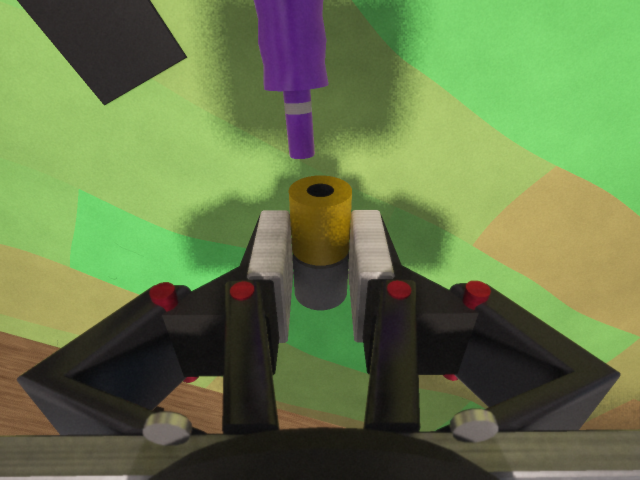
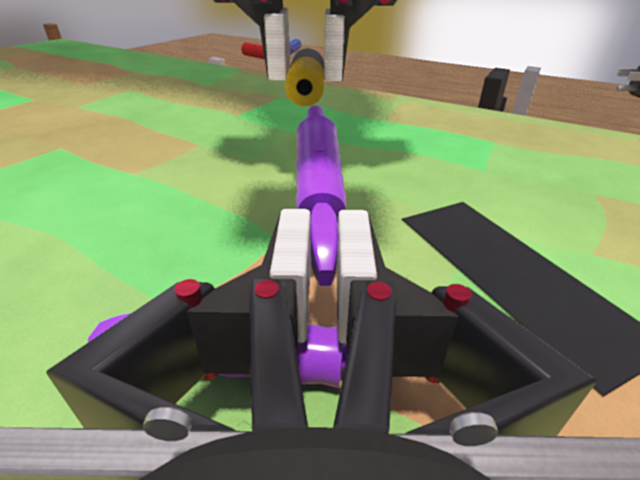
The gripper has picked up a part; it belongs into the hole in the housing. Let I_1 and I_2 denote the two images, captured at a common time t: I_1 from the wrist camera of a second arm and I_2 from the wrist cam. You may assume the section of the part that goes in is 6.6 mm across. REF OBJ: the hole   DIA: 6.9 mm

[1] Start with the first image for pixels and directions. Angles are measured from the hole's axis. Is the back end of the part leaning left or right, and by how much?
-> Left, 3°
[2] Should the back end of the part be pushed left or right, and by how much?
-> Right, 3°
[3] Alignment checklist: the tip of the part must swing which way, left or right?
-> left
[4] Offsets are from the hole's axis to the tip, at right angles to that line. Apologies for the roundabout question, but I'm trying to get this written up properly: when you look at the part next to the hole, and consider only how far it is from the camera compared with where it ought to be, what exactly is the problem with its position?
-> It's too far from the camera
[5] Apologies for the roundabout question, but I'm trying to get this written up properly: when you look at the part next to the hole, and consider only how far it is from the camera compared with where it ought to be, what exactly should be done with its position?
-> Move it closer to the camera
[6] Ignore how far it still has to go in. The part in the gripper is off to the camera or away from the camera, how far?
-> Away from the camera, 8.5 mm.
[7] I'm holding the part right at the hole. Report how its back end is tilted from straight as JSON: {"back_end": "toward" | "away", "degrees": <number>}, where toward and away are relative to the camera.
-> {"back_end": "away", "degrees": 9}
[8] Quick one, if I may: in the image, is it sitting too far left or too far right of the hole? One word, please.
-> left
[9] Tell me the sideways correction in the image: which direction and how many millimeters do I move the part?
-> Right, 4.5 mm
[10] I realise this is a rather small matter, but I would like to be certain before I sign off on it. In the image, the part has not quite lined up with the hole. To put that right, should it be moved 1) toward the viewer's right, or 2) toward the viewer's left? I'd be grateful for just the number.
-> 1
